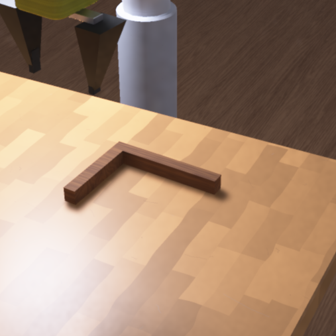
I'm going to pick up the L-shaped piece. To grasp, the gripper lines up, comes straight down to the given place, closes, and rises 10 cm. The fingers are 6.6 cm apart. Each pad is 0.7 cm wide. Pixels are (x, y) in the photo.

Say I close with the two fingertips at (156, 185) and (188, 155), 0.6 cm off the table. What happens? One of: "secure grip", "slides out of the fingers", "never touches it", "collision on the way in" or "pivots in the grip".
secure grip
